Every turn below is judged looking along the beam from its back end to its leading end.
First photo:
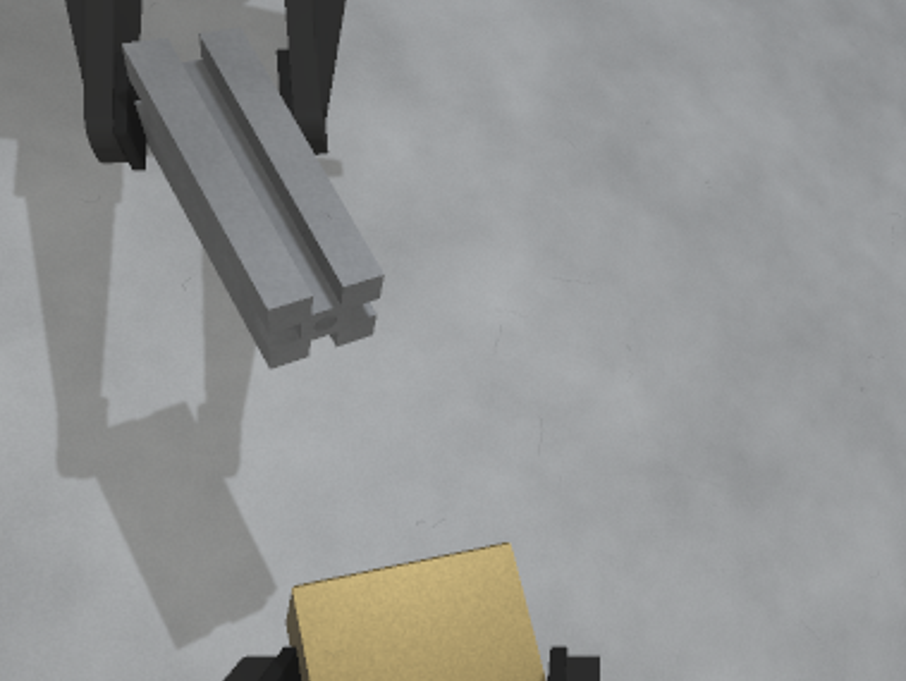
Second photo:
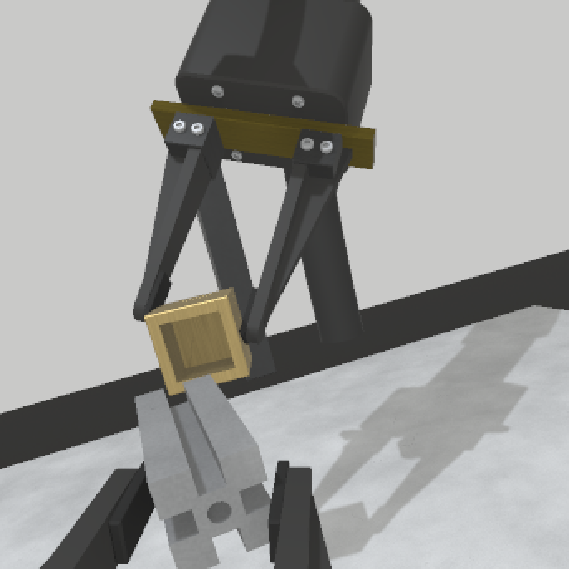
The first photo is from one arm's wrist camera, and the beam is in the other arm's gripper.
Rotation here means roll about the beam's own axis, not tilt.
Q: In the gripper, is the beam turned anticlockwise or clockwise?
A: Anticlockwise

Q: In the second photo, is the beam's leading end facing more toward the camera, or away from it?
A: Away
